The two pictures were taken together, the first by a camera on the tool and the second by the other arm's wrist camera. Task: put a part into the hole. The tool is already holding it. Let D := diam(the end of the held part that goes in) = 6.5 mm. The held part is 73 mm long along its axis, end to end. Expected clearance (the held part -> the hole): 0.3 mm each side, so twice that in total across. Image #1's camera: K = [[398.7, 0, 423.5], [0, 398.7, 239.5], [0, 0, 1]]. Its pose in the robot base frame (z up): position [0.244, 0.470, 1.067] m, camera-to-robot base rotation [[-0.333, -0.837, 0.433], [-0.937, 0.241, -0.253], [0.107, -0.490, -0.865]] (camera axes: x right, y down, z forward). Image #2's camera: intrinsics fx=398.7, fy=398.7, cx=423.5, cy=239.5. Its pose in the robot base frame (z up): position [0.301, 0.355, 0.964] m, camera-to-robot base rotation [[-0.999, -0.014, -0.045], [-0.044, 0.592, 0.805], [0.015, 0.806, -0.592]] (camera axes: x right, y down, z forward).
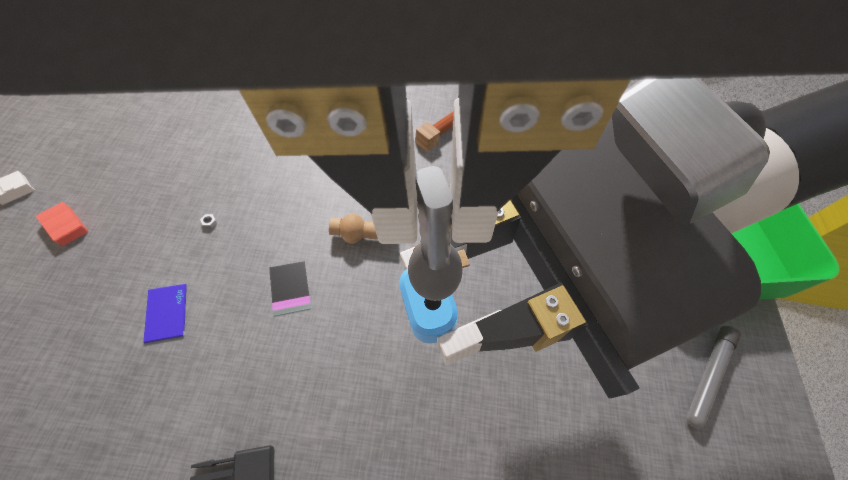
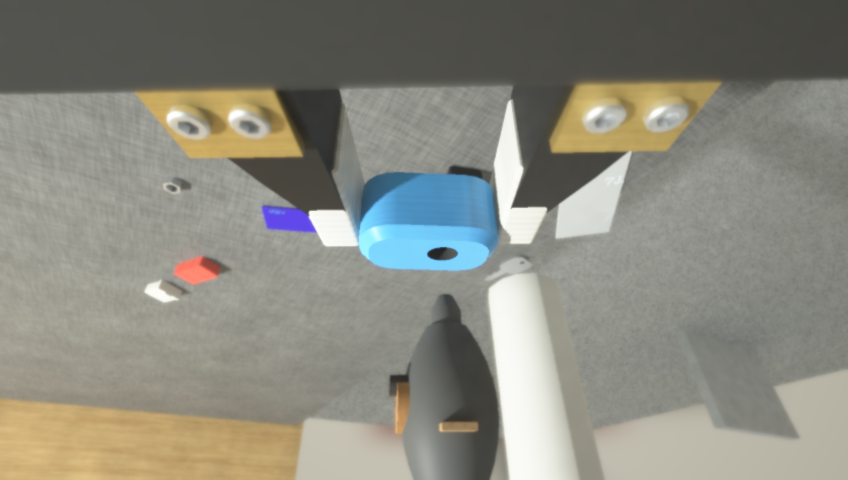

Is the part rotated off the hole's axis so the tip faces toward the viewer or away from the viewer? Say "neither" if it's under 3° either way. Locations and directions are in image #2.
neither

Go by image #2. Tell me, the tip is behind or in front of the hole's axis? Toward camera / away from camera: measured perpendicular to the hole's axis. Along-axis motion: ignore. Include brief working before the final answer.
Image #2: tip at [445, 296], hole at [442, 254]
Image #1: tip at [435, 292], hole at [432, 301]
Let g be the gap along the axis, d the offset away from image #2's camera, and s the offset to the right in image #2
s ≈ 0.3 mm
In image #2 it looks 9.1 mm out along the axis: 0.9 g + 0.43 d = 9.1
In image #1 it looks 1.2 mm across the axis (right is positive): -0.91 d + 0.41 s = 1.2
Solving: g = 10.7 mm, d = -1.2 mm
Answer: in front
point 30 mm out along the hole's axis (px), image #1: [431, 275]
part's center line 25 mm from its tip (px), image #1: [435, 268]
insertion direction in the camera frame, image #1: [0.03, 0.45, 0.89]
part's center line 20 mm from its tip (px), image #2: [448, 395]
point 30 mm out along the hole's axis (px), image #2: [447, 392]
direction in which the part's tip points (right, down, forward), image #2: [-0.01, -0.88, 0.47]
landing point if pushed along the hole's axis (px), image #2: [443, 251]
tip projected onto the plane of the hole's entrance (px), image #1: [435, 301]

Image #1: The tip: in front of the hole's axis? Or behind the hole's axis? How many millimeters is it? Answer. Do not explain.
behind, 0.2 mm

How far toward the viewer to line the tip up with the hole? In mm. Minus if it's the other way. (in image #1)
0.2
